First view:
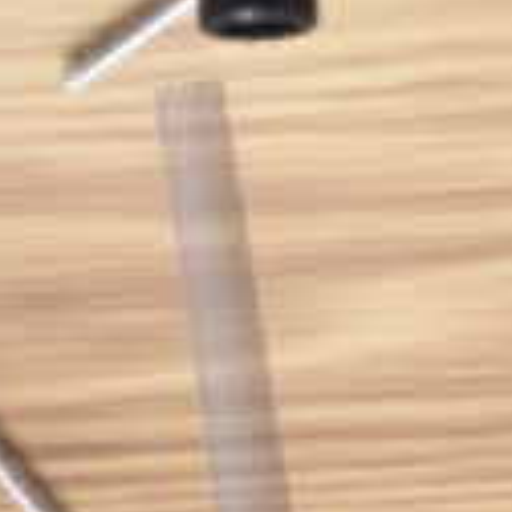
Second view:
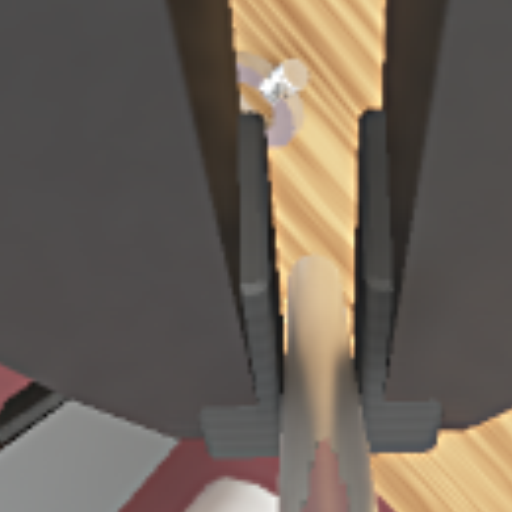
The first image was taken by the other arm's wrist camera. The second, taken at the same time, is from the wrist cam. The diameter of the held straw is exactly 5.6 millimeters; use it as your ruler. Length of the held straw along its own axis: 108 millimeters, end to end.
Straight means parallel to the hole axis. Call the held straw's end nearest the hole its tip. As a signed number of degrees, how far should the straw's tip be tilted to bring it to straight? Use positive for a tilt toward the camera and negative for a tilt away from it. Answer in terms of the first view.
-5°
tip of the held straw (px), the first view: (188, 86)
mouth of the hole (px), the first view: (258, 29)
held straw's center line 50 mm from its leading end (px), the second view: (320, 383)
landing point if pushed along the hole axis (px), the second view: (314, 276)

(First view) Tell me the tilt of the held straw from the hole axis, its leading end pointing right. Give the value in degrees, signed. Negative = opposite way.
-8

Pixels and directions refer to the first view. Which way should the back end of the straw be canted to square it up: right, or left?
It should be canted left.
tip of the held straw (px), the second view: (314, 281)
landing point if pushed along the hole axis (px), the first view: (187, 66)
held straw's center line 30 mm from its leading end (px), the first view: (251, 489)
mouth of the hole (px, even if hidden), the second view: (186, 299)
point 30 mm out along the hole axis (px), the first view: (271, 479)

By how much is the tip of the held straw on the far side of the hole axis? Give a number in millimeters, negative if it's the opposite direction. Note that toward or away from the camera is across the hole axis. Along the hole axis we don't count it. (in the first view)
12.9
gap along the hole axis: 1.6 mm

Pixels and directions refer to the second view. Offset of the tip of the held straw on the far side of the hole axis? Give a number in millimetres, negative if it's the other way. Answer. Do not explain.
-3.9
